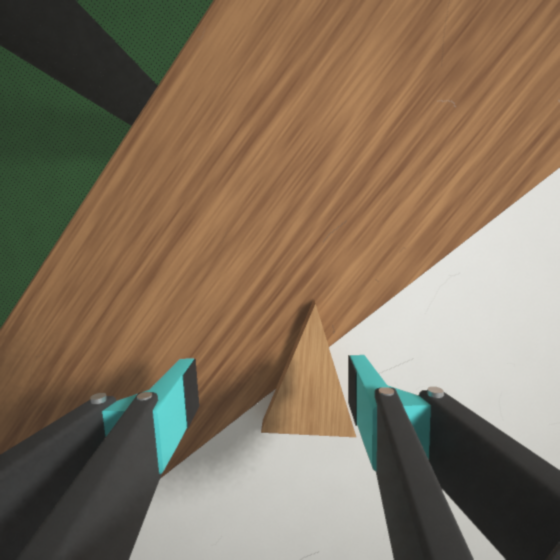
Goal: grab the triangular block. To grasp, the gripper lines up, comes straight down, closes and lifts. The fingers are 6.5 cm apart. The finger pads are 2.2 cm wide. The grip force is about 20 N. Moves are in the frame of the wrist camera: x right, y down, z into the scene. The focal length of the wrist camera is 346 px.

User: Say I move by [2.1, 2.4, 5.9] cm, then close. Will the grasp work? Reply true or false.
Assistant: true

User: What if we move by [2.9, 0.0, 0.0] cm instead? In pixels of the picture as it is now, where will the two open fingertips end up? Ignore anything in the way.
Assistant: [263, 382] and [414, 379]

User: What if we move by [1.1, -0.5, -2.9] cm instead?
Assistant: [209, 394] and [395, 390]

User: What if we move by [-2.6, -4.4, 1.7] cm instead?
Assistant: [152, 280] and [287, 276]
